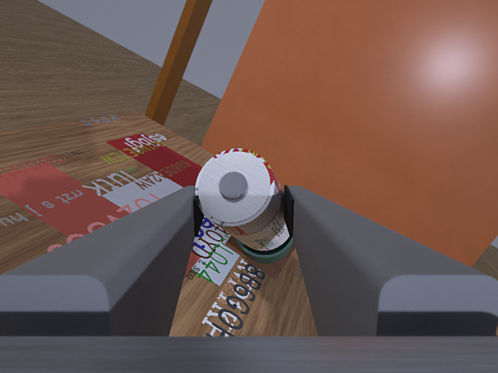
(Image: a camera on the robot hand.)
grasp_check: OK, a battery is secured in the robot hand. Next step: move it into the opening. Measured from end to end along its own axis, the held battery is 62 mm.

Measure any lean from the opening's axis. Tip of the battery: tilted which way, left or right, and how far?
10° to the right

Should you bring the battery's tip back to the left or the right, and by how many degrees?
The left, 10°

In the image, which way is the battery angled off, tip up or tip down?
Tip down

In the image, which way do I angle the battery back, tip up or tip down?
Tip up

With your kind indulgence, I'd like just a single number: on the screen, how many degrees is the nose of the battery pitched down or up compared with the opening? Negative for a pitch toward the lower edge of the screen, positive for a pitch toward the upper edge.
-3°
